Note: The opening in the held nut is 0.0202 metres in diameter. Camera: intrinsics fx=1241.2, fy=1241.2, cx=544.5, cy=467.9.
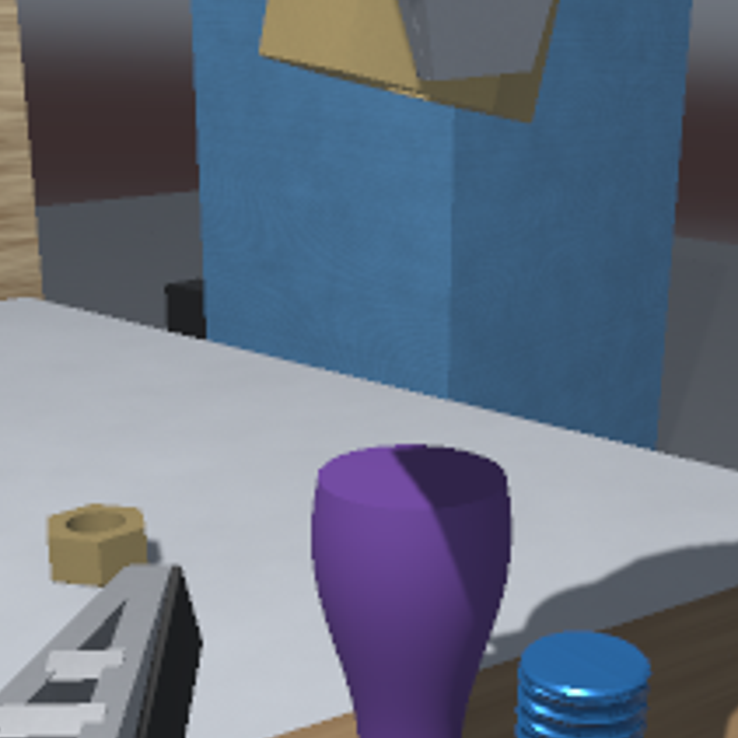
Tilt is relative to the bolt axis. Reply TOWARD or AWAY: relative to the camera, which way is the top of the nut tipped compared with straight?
AWAY
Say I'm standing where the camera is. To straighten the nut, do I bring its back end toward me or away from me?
Toward
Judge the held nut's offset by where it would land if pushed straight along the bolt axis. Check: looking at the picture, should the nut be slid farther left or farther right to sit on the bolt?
Farther right
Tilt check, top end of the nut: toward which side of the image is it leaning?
Right
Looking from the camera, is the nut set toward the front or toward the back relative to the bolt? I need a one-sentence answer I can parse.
It is set toward the back.
